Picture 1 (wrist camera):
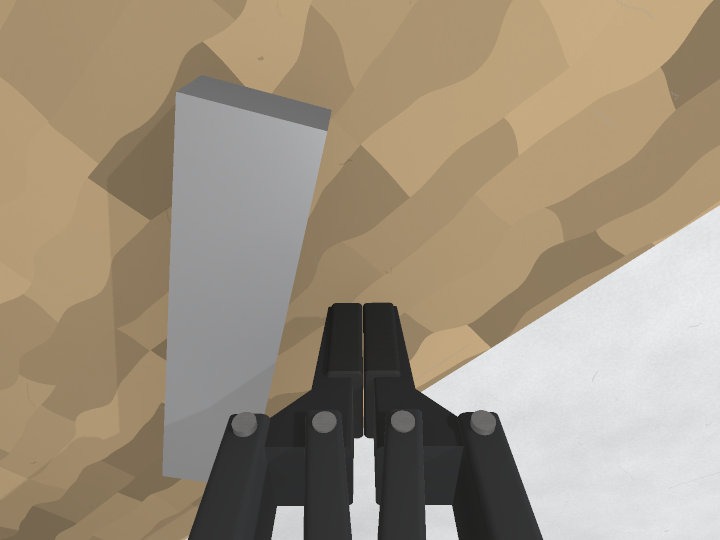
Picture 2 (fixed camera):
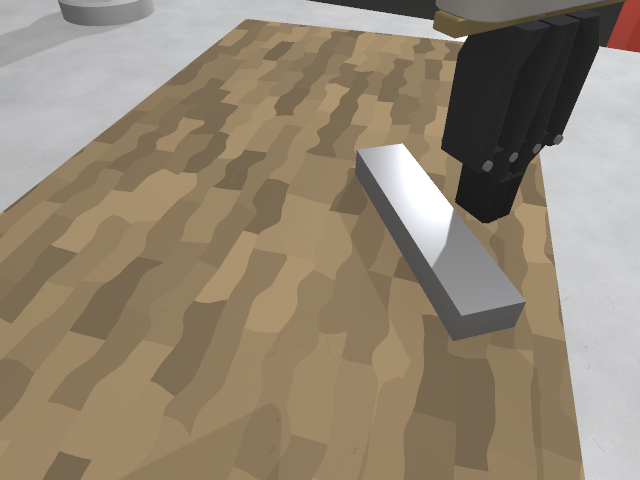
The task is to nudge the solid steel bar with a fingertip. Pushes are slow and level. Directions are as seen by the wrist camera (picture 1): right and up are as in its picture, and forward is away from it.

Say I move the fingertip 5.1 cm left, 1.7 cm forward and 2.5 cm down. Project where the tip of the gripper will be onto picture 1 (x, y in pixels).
(197, 408)

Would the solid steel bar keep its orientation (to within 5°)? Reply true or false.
false

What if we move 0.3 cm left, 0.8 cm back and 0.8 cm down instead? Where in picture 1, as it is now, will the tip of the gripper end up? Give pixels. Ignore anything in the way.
(352, 371)

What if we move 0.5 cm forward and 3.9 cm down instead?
(362, 468)

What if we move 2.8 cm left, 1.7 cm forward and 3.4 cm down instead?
(273, 437)
